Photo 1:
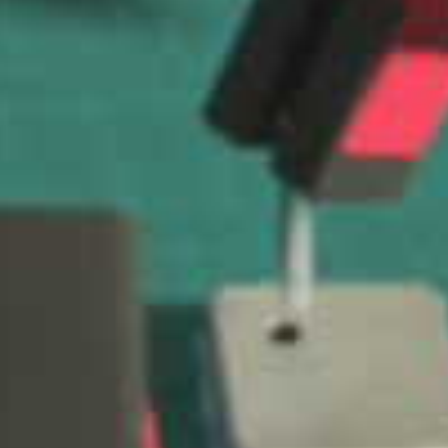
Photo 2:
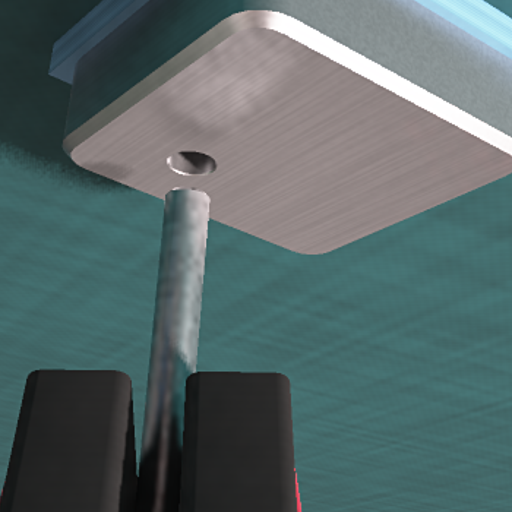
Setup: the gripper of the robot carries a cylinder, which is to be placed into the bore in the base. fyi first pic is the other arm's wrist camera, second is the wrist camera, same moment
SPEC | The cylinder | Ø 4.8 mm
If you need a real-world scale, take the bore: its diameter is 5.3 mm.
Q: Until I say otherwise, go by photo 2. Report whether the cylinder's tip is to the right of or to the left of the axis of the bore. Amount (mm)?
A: 0.1 mm left

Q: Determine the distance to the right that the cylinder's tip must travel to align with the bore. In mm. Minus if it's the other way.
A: 0.1

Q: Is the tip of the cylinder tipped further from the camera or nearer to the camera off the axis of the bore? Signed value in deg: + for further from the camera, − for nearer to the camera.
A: -6

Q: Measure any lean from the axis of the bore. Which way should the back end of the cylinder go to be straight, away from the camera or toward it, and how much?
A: Toward the camera, 6 degrees.

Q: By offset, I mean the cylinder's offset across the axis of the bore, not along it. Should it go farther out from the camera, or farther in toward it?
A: Farther out from the camera, 2.0 mm.

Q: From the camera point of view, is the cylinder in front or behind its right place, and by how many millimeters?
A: In front, 2.0 mm

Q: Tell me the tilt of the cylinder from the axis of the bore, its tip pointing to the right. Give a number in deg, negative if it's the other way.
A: 0
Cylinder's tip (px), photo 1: (294, 303)
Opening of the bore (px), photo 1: (283, 332)
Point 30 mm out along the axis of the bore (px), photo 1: (296, 173)
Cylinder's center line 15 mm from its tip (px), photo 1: (294, 228)
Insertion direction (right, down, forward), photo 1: [-0.01, 0.88, 0.47]
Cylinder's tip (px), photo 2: (188, 193)
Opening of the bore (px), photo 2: (192, 163)
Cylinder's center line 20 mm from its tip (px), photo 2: (171, 377)
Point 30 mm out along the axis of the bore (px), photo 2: (166, 430)
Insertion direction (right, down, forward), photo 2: [0.07, -0.89, 0.45]
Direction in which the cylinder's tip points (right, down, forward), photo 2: [0.07, -0.93, 0.36]
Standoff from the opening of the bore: 4.7 mm
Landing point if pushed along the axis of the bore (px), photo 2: (191, 155)
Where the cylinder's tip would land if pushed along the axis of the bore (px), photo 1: (292, 327)

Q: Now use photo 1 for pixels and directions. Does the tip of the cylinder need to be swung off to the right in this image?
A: No.

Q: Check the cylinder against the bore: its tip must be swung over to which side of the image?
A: Left
